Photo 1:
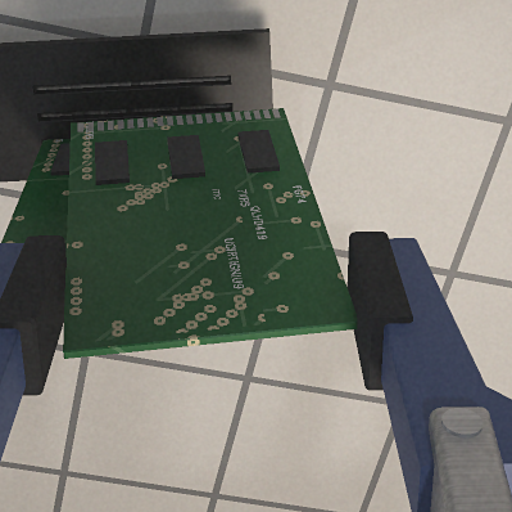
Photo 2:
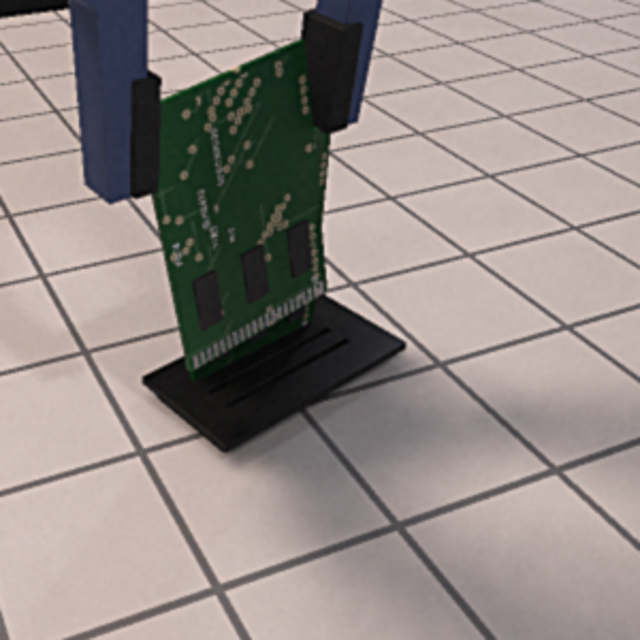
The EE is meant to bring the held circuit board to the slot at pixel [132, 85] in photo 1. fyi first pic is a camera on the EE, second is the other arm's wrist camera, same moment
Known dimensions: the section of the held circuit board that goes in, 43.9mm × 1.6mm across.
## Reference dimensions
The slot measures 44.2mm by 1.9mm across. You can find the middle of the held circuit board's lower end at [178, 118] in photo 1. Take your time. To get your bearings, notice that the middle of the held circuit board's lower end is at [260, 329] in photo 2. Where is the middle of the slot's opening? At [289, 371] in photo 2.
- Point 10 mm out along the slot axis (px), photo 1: [127, 103]
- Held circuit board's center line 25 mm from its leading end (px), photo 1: [189, 186]
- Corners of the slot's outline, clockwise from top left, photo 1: [33, 86], [229, 76], [230, 84], [34, 94]
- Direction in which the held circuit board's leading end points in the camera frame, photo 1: [-0.15, -0.51, 0.85]
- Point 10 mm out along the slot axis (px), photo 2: [291, 341]
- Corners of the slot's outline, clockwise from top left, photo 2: [223, 404], [344, 338], [349, 341], [228, 407]
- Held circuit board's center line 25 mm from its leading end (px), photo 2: [247, 242]
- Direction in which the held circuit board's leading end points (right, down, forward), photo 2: [0.18, 0.82, 0.54]
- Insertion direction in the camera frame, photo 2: [0.02, 0.83, 0.56]
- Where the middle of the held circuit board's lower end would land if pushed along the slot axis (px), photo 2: [256, 388]
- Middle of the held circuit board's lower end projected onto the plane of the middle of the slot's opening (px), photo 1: [183, 82]
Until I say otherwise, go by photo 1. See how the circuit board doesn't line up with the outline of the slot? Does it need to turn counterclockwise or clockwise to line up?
counterclockwise
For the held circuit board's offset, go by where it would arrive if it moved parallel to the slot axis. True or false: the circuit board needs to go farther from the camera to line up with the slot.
True
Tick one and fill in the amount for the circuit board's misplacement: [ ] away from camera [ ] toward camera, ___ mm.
Toward camera, 3 mm
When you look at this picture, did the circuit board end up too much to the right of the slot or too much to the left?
right
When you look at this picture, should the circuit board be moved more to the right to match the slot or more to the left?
left
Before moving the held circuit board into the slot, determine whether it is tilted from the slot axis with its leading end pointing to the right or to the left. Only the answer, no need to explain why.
Left
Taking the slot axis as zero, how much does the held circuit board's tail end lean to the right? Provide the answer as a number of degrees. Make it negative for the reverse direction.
8
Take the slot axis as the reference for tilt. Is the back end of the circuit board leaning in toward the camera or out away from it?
away
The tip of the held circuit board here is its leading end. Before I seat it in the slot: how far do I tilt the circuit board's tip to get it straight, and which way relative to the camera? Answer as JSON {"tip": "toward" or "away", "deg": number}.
{"tip": "away", "deg": 4}
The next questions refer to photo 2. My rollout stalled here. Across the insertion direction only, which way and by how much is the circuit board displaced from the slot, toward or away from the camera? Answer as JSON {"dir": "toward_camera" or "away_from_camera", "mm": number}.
{"dir": "toward_camera", "mm": 8}
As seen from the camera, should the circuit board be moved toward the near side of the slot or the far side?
far
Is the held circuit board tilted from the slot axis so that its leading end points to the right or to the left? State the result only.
Right
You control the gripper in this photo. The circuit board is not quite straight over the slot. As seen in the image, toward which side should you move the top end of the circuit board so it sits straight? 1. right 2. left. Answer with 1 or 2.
1
